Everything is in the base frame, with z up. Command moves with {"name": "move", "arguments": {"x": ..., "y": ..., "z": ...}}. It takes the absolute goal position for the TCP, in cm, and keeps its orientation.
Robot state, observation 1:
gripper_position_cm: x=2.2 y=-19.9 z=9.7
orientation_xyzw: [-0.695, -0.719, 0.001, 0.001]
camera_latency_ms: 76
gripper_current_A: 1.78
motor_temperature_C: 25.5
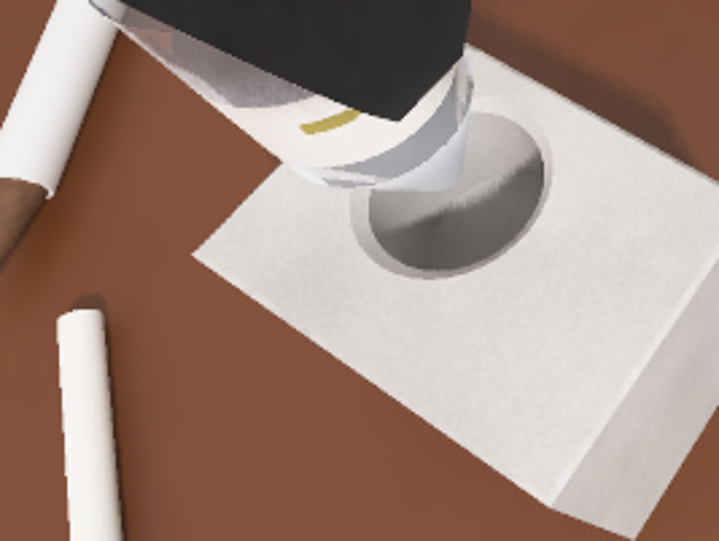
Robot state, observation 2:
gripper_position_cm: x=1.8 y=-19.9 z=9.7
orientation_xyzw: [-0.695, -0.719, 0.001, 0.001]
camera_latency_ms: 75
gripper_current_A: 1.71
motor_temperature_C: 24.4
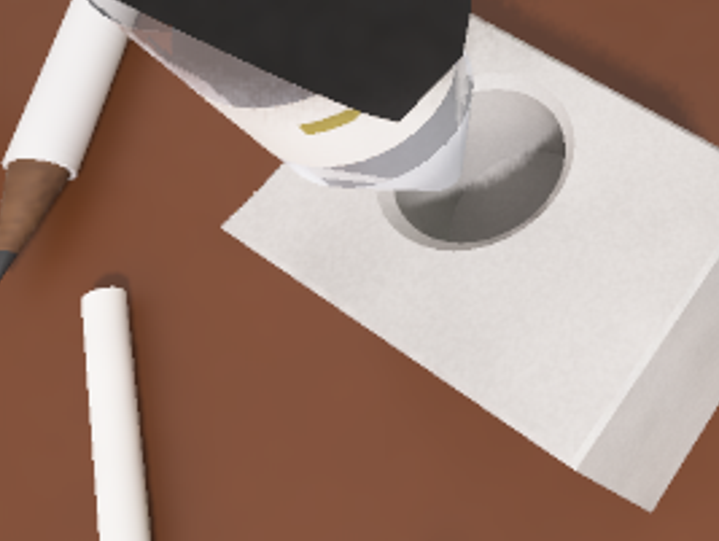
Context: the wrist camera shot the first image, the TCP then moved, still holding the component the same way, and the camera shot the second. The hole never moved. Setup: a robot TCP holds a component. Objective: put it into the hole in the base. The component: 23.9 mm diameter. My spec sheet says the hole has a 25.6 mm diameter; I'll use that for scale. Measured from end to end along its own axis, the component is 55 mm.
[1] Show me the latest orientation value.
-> [-0.695, -0.719, 0.001, 0.001]

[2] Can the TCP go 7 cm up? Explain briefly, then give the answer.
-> Now at x=1.8 y=-19.9 z=9.7
Move by x=0.0 y=0.0 z=7.0
x: 1.8 + 0.0 = 1.8
y: -19.9 + 0.0 = -19.9
z: 9.7 + 7.0 = 16.7
Final answer: {"name": "move", "arguments": {"x": 1.8, "y": -19.9, "z": 16.7}}
